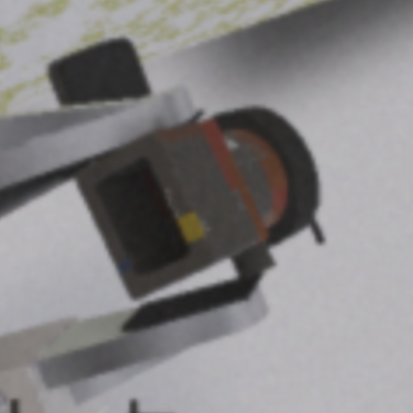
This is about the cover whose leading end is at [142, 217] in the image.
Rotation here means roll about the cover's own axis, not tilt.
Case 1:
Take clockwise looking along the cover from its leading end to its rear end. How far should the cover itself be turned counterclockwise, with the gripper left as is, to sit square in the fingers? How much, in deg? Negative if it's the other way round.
-9.3
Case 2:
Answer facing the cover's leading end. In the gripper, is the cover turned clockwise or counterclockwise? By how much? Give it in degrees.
counterclockwise, 9.3°
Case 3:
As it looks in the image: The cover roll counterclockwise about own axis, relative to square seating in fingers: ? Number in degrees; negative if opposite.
+9.3
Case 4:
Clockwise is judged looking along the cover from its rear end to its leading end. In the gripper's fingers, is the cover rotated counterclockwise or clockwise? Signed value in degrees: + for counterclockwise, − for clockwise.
-9.3
